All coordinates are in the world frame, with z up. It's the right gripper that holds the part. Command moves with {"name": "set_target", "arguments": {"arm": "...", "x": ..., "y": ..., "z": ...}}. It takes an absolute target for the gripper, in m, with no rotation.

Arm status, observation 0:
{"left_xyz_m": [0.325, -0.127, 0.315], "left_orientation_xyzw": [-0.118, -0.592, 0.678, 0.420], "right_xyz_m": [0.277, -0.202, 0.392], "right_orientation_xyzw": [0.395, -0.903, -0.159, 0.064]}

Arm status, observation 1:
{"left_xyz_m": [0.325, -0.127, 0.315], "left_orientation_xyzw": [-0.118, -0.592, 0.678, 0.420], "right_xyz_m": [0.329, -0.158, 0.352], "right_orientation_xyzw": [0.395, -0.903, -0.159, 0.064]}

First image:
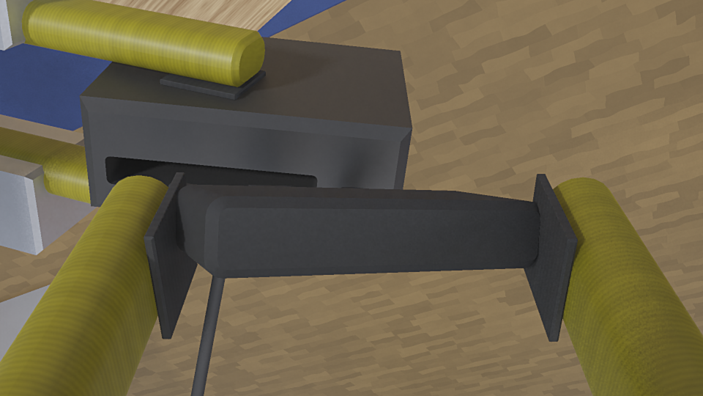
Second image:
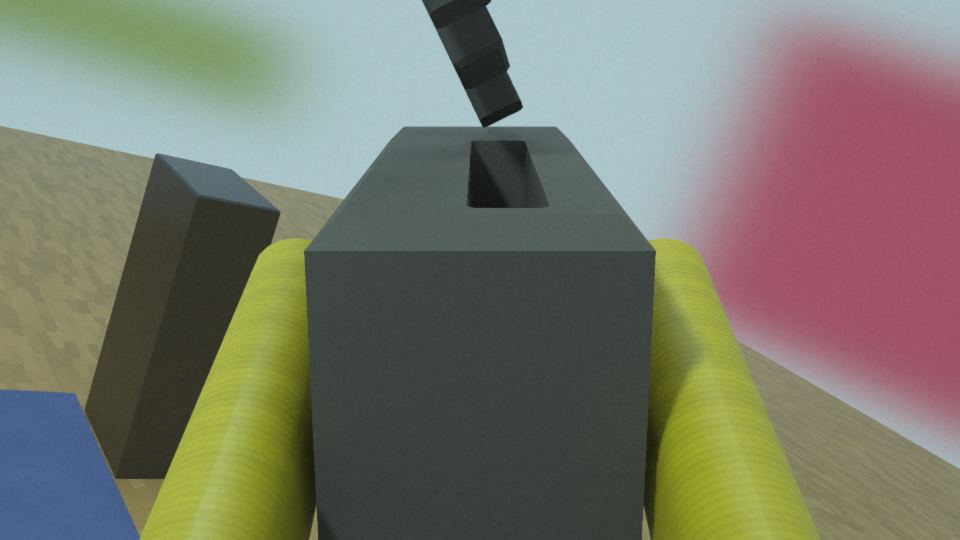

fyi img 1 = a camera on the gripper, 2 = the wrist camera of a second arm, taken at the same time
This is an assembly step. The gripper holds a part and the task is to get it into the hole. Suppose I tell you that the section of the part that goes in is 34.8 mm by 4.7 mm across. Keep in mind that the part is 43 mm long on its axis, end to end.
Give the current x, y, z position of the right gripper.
[0.329, -0.158, 0.352]
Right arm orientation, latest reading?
[0.395, -0.903, -0.159, 0.064]
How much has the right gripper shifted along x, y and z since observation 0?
[0.052, 0.044, -0.040]
